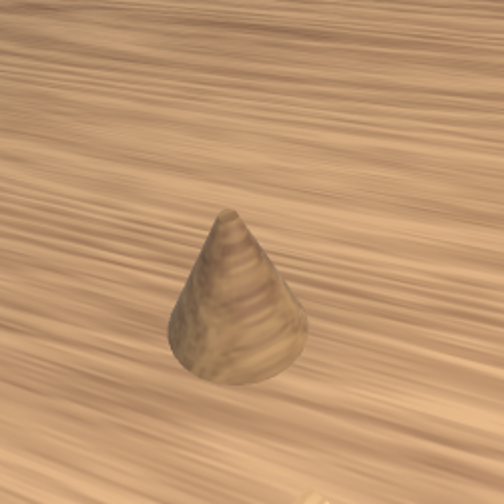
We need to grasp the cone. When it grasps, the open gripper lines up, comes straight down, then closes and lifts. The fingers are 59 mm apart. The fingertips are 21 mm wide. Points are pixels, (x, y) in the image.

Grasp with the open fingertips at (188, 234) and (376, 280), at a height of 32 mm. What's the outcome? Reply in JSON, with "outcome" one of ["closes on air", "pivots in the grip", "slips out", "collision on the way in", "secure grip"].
{"outcome": "secure grip"}
